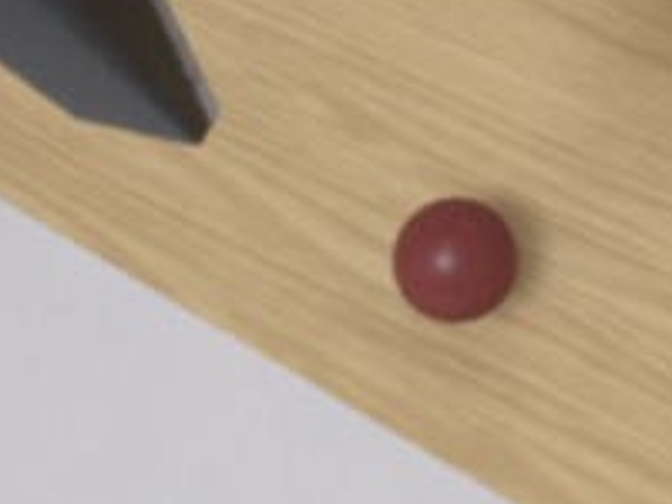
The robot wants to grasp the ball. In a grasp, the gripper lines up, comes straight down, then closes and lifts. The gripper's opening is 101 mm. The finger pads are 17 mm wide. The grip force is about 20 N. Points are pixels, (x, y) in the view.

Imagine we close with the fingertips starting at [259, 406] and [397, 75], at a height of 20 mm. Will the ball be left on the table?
Yes.
